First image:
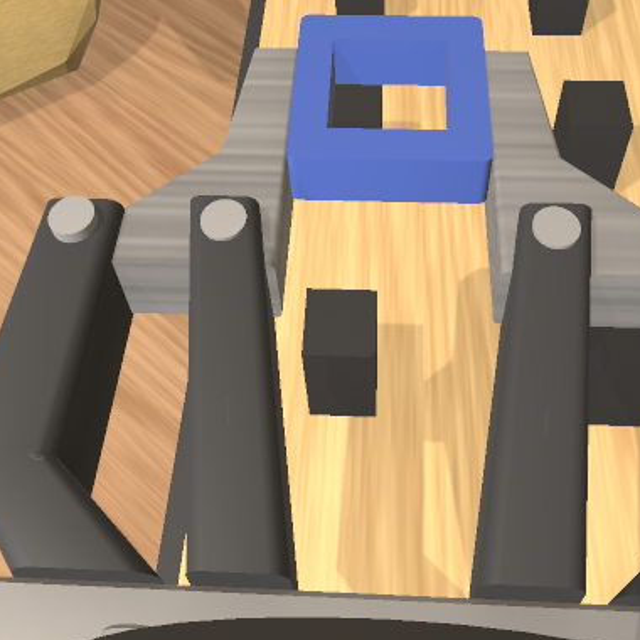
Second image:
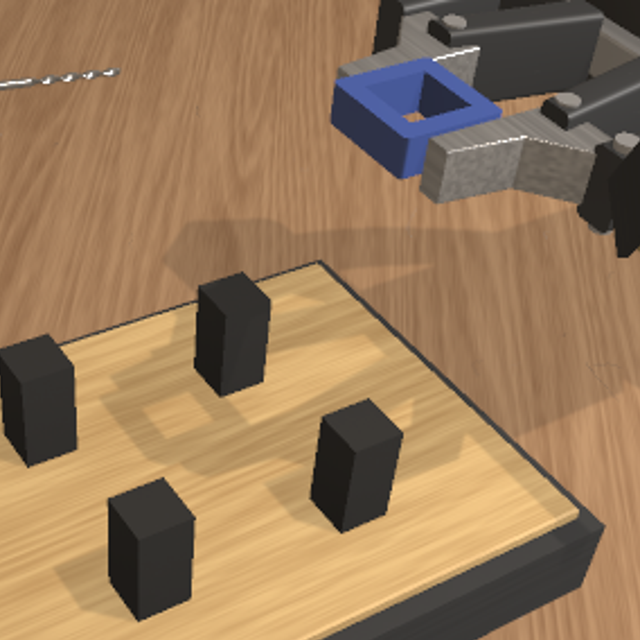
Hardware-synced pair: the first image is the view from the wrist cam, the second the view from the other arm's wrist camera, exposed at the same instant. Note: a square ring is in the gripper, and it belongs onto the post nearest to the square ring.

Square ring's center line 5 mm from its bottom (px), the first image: (389, 99)
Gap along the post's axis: 60.7 mm
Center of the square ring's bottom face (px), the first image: (389, 127)
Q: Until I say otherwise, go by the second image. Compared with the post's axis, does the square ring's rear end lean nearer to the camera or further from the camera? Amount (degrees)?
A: 0°
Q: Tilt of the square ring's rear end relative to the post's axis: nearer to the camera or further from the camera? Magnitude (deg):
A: 0°
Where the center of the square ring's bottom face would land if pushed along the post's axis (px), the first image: (386, 357)
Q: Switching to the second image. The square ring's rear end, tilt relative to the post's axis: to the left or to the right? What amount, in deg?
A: 0°
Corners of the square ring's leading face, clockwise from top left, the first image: (305, 59), (476, 62), (487, 205), (290, 201)
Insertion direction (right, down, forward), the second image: [-0.08, 0.67, 0.73]
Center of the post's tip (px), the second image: (362, 424)
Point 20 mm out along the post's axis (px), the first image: (336, 260)
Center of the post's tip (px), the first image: (340, 321)
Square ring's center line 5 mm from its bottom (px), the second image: (415, 111)
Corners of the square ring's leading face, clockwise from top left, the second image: (327, 122), (421, 96), (495, 152), (398, 181)
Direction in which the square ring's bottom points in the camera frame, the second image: [-0.08, 0.67, 0.73]
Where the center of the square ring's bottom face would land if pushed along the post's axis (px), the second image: (364, 393)
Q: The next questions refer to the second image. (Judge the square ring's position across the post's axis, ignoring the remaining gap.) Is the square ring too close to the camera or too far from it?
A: Too far
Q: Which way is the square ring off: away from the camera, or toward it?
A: away
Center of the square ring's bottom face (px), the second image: (410, 137)
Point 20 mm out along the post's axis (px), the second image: (376, 349)
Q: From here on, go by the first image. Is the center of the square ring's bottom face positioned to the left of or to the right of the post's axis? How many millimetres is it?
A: Right, 7.7 mm
